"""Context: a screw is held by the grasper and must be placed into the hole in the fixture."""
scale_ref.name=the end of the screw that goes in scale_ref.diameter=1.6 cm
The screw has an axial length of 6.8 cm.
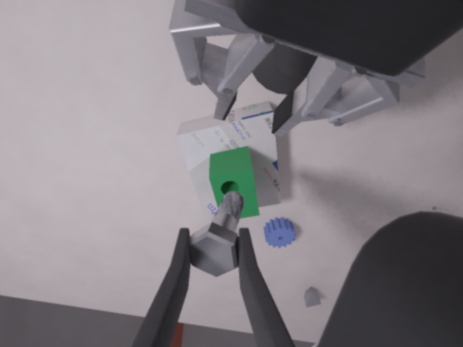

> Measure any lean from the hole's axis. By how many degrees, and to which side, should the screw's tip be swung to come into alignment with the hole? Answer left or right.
12 degrees, left
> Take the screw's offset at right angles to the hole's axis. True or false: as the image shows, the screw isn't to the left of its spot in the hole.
True
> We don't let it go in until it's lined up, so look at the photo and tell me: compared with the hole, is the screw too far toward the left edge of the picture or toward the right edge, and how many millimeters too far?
Toward the right edge, 2.4 mm
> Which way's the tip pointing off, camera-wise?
Away from the camera.
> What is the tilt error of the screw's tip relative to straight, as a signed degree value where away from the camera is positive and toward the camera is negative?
+14°
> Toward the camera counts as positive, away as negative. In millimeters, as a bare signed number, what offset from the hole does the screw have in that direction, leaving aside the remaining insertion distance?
19.1
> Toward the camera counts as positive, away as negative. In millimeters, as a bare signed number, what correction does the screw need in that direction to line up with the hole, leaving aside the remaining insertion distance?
-19.1
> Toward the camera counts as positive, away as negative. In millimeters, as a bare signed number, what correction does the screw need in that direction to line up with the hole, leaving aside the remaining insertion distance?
-19.1
